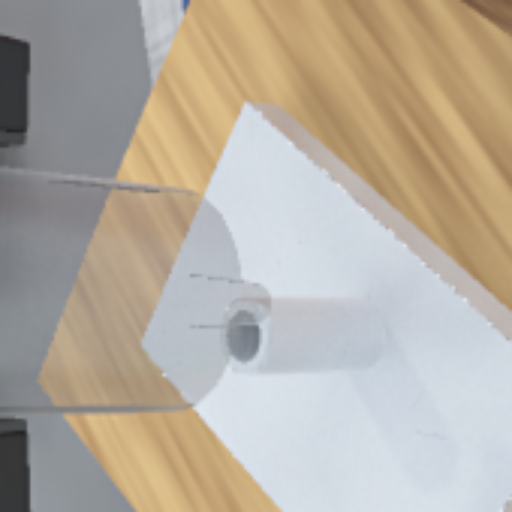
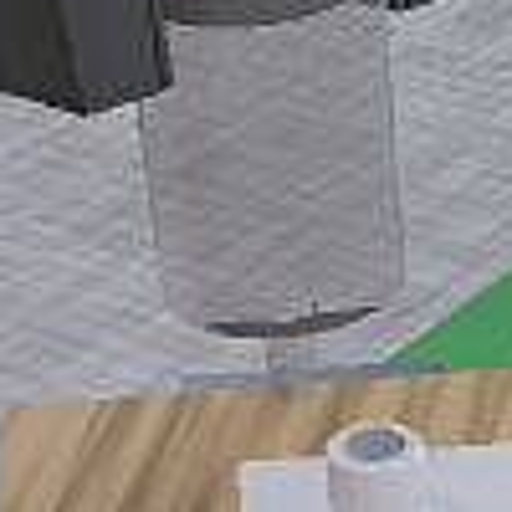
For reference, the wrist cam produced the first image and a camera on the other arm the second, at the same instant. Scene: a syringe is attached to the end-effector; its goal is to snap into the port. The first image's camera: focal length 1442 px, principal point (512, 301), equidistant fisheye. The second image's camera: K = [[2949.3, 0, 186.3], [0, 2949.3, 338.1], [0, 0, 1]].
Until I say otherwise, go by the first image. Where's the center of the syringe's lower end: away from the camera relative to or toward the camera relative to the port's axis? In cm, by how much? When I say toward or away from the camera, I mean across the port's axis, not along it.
toward, 0.7 cm
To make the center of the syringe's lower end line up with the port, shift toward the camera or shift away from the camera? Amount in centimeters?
away, 0.7 cm
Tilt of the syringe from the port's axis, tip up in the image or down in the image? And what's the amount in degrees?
down, 2°
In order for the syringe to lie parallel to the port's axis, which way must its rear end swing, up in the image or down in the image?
down
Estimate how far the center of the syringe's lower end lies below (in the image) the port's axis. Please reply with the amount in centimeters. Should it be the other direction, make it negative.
-0.3
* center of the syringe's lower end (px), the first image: (256, 304)
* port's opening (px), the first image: (243, 336)
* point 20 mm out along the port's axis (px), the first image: (92, 338)
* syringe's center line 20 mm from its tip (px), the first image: (99, 296)
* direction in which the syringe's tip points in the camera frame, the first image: [0.61, 0.04, 0.79]
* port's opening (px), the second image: (374, 444)
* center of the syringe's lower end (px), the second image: (294, 390)
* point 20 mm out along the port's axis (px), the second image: (363, 244)
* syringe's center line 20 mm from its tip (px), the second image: (274, 191)
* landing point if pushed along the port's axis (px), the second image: (297, 429)
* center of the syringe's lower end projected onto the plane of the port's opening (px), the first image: (285, 304)
